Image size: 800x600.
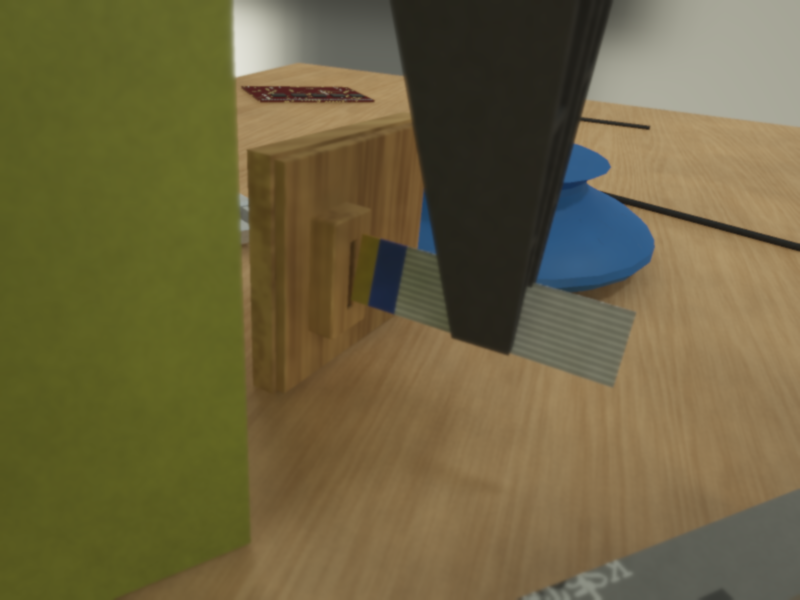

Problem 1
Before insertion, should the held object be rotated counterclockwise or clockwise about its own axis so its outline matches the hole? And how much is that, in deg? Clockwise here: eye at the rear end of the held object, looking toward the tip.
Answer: 12 degrees counterclockwise
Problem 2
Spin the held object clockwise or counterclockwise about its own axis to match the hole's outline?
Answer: counterclockwise
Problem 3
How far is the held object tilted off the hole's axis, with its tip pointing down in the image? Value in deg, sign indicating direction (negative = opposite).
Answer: 1
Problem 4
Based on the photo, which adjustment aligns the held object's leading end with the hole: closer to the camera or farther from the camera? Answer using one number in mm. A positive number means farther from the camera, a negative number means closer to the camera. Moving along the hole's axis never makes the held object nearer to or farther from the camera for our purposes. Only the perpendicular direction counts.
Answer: 3.1
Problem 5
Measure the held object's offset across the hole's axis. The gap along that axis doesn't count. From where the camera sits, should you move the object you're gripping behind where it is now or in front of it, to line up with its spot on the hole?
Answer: Behind
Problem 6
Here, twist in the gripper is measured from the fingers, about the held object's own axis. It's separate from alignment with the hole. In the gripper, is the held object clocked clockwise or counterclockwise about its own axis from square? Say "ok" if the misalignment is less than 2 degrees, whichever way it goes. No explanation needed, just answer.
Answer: clockwise
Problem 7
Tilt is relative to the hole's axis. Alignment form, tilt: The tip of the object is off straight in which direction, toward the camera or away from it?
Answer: The tip is off straight by 3° toward the camera.
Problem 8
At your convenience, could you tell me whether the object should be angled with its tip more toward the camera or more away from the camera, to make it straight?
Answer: Away
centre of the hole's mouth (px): (351,275)
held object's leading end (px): (357,267)
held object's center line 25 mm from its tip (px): (472,303)
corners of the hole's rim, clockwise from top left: (351,243), (355,240), (352,305), (347,308)
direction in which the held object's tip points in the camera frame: [-0.88, -0.29, 0.38]
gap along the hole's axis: 2.5 mm
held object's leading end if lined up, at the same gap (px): (361,278)
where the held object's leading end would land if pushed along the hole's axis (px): (347,264)
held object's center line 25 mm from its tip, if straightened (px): (469,304)
